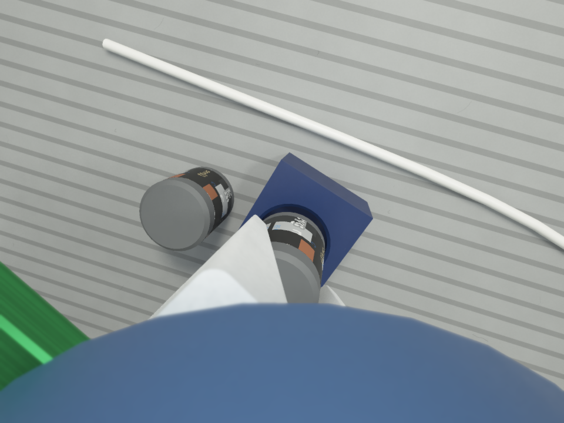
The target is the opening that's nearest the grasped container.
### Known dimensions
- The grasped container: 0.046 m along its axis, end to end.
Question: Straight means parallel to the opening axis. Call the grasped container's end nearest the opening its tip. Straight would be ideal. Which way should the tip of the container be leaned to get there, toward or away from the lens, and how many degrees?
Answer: Away from the lens, 3.6°
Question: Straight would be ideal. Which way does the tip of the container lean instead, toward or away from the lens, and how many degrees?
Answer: Toward the lens, 3.6°
